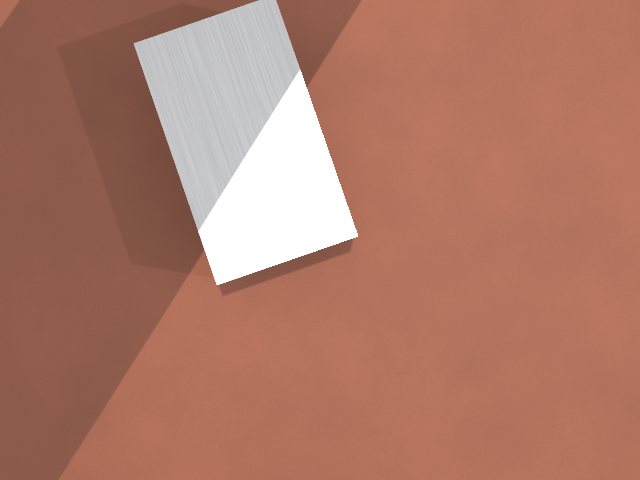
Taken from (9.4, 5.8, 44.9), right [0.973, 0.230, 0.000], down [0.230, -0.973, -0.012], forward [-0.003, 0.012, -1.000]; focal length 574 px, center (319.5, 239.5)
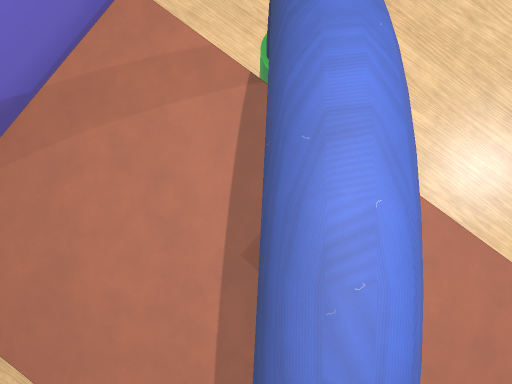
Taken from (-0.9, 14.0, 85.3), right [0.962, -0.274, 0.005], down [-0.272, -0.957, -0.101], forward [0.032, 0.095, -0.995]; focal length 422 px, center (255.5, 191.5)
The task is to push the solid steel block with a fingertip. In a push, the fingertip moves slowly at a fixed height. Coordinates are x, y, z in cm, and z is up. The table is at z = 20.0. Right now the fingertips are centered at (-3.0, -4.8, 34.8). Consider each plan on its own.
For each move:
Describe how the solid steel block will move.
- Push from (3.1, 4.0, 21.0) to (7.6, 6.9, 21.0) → It slides, and turns counterclockwise by about 35° (seen from above).
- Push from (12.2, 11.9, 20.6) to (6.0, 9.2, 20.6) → It slides along with almost no turn.
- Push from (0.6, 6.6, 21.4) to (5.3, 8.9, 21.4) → It slides along with almost no turn.
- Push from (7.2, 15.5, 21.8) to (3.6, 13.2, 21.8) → It slides, and turns counterclockwise by about 25° (seen from above).
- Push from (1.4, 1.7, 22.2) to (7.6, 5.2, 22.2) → It slides, and turns counterclockwise by about 25° (seen from above).
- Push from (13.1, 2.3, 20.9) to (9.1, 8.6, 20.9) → It slides, and turns counterclockwise by about 15° (seen from above).
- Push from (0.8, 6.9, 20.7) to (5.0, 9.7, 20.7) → It slides, and turns clockwise by about 25° (seen from above).
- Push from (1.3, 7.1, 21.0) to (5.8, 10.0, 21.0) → It slides, and turns clockwise by about 25° (seen from above).
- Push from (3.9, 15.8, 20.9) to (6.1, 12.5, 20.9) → It slides, and turns clockwise by about 15° (seen from above).
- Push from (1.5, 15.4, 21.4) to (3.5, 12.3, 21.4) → It slides along with almost no turn.
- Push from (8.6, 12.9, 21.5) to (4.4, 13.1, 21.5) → It slides, and turns counterclockwise by about 25° (seen from above).
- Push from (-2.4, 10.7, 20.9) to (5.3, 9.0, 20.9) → It slides, and turns clockwise by about 20° (seen from above).
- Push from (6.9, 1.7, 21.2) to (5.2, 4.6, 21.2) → It slides, and turns clockwise by about 10° (seen from above).
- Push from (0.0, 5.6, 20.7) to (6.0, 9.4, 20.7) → It slides along with almost no turn.
